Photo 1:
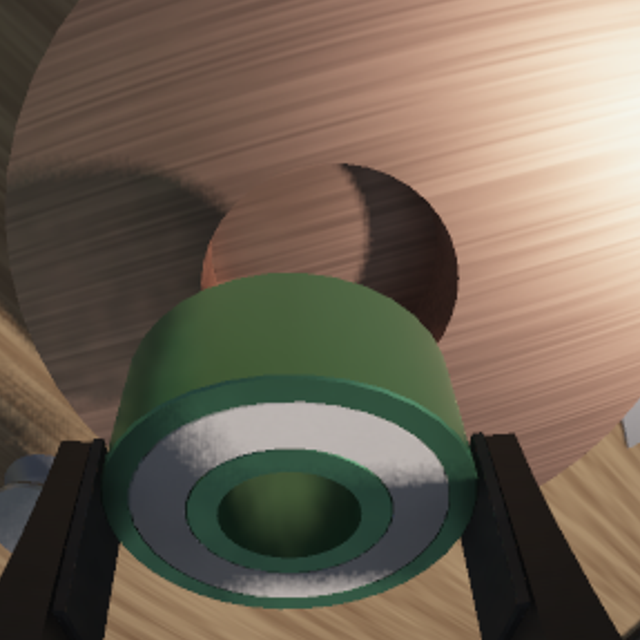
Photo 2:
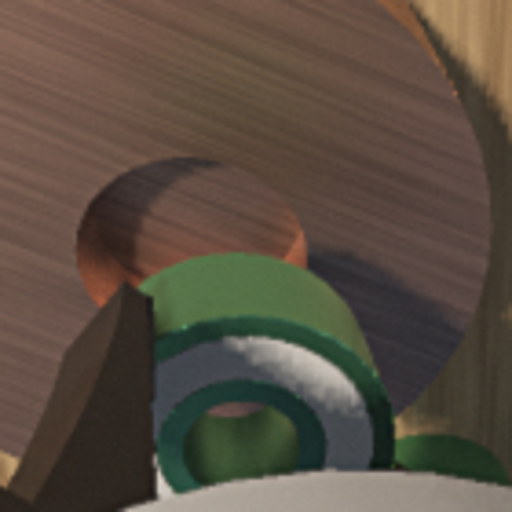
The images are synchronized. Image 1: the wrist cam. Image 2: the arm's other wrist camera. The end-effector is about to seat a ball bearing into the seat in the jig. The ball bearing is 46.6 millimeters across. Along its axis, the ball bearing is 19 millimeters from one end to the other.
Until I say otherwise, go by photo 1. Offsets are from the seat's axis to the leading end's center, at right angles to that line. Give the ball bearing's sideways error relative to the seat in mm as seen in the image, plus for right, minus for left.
-8.5 mm

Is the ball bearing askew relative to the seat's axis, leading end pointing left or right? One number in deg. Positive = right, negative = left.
1.1

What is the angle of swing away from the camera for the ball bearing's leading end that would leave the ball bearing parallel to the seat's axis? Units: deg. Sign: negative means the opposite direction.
9.2

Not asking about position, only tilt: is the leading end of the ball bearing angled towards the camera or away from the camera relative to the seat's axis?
Towards

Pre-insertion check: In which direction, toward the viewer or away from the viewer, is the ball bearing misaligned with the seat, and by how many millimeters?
Away from the viewer, 3.8 mm

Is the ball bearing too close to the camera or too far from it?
Too far

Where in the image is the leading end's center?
(288, 411)

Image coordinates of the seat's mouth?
(331, 290)

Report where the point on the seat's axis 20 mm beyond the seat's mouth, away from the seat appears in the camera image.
(340, 344)

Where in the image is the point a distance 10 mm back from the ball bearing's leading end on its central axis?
(288, 463)

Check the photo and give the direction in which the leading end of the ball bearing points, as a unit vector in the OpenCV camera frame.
[-0.02, -0.52, 0.85]

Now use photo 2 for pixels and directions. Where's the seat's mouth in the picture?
(189, 259)

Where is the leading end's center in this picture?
(230, 374)

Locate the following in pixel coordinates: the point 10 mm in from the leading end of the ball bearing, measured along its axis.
(235, 411)

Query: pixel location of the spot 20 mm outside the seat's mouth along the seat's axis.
(182, 322)

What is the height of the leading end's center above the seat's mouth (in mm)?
31.2

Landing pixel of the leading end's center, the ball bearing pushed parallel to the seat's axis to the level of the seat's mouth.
(234, 267)

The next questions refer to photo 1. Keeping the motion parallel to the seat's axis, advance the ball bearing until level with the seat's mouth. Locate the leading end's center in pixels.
(286, 313)

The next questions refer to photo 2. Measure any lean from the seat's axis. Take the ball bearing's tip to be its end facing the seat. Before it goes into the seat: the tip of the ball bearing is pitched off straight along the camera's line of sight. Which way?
Away from the lens
